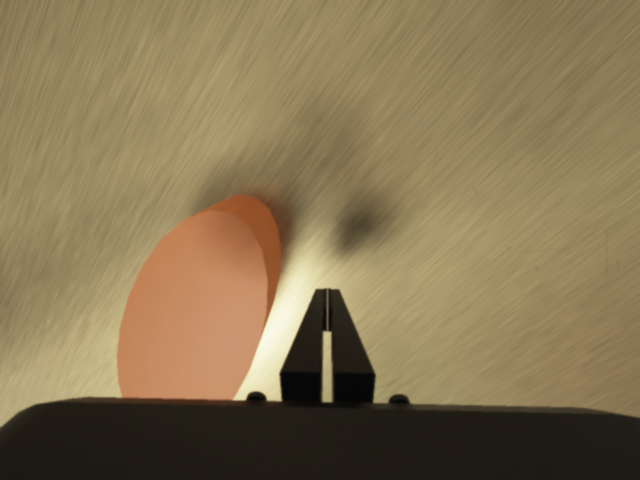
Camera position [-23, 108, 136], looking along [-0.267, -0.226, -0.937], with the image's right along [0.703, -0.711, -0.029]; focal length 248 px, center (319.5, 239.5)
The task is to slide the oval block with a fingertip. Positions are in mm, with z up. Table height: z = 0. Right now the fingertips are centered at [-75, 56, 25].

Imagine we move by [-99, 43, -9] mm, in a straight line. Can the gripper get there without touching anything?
No.

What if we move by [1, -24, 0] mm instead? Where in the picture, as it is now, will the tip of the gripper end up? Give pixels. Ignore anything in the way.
[360, 324]

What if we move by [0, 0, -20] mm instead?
[327, 279]
